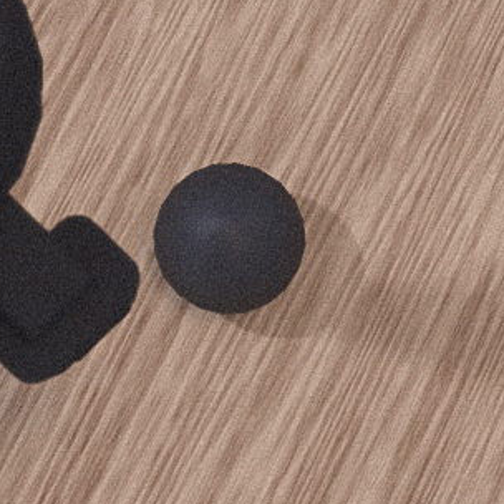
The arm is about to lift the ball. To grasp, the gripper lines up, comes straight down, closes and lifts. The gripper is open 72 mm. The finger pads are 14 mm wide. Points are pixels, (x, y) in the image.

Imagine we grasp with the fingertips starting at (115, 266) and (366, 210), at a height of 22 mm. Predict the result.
It's held firmly, and lifts cleanly.
